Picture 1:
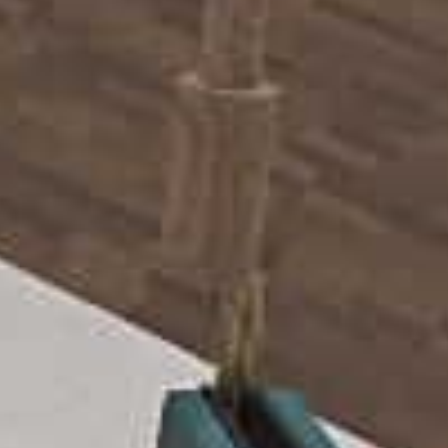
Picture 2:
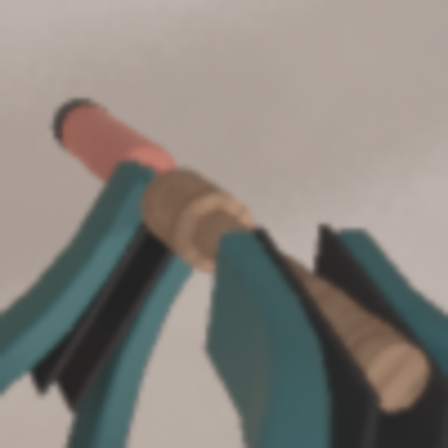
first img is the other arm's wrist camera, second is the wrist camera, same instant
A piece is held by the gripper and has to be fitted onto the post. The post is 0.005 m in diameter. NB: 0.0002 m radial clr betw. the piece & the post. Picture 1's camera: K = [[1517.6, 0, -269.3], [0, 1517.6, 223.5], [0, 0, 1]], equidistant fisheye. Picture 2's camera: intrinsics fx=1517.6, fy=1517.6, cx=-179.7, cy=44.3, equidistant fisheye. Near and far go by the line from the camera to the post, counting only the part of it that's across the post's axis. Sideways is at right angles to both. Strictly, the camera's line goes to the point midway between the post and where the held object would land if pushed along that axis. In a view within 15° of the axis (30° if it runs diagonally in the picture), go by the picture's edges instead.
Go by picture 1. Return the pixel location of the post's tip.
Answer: (250, 276)

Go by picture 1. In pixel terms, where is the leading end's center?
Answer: (205, 273)

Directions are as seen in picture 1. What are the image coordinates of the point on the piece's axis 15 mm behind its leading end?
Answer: (221, 148)

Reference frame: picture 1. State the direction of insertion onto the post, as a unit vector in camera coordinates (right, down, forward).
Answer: [-0.03, 0.95, 0.30]

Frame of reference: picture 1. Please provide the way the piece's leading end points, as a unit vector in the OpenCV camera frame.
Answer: [-0.03, 0.95, 0.30]

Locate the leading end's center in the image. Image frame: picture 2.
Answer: (177, 203)

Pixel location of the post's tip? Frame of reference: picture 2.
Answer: (203, 221)

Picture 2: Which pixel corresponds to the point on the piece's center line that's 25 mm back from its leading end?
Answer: (221, 238)

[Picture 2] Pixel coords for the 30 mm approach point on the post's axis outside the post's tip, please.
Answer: (261, 266)

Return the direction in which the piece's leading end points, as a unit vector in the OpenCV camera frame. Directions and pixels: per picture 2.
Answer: [-0.02, -0.10, 1.00]

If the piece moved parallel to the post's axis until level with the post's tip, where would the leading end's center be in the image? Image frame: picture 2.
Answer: (176, 203)

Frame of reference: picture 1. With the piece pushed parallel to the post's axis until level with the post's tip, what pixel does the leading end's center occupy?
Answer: (205, 274)
